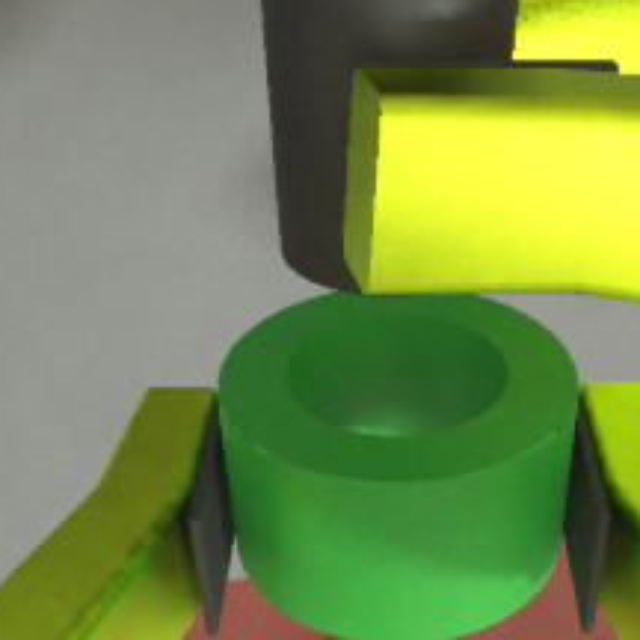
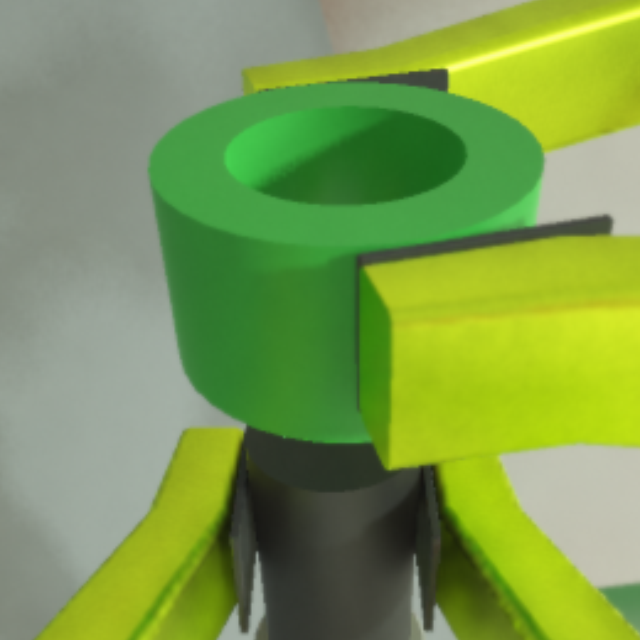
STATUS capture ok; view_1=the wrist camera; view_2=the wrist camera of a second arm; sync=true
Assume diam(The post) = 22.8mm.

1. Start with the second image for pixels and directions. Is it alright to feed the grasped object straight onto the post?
Not yet. Shift the grasped object 2.1 mm to the left. Then slide it straight on.
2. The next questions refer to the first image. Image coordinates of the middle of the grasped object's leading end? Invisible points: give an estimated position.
[397, 370]
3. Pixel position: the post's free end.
[391, 241]
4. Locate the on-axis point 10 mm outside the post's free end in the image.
[392, 326]
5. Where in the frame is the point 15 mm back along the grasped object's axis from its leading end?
[398, 478]
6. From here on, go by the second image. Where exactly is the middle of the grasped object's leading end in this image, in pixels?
[347, 336]
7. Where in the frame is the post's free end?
[333, 431]
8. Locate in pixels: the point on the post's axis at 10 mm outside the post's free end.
[331, 366]
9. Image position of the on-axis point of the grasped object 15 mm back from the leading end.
[346, 215]
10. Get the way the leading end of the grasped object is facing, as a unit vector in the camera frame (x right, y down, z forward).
[0.02, 0.73, 0.68]
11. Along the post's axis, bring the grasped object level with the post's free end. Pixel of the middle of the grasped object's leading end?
[349, 430]
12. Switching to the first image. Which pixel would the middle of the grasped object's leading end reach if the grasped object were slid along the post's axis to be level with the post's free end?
[396, 250]
